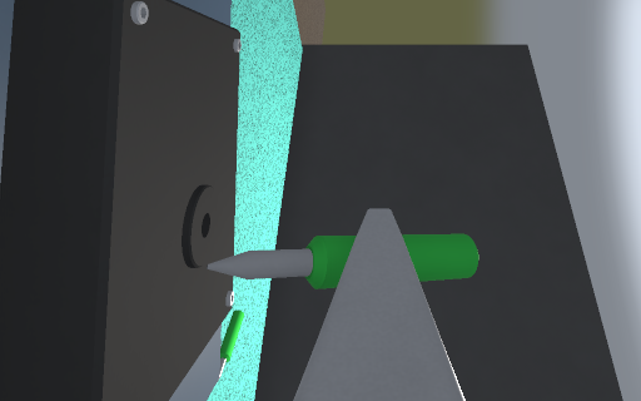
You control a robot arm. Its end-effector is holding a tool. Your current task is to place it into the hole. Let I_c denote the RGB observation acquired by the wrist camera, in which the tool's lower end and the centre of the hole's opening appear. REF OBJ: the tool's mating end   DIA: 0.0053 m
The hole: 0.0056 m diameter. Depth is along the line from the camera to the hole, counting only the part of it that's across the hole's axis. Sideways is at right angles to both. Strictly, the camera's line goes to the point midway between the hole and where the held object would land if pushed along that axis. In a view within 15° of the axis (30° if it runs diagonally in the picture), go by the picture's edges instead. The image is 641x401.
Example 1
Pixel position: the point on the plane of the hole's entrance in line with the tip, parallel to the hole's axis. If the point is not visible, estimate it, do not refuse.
[164, 266]
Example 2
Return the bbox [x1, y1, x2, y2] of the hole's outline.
[201, 212, 210, 237]
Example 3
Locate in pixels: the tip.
[207, 266]
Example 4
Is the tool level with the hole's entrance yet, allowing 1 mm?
no
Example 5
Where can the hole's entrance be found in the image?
[206, 225]
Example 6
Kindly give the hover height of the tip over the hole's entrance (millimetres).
8.2 mm
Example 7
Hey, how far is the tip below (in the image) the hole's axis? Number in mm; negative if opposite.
+8.2
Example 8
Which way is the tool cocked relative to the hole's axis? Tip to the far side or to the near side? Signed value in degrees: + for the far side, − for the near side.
-31
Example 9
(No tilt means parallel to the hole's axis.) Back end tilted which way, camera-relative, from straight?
Away from the camera.
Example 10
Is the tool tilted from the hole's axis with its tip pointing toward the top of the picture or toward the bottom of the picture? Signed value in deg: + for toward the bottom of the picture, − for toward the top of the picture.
+1
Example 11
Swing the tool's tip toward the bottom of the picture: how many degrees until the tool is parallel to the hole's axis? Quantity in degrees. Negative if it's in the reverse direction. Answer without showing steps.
-1
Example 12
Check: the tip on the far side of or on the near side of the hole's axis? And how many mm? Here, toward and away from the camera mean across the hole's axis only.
near side, 19.7 mm
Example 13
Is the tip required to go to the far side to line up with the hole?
yes
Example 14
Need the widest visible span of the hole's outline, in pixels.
25 px
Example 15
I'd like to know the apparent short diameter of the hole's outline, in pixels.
8 px
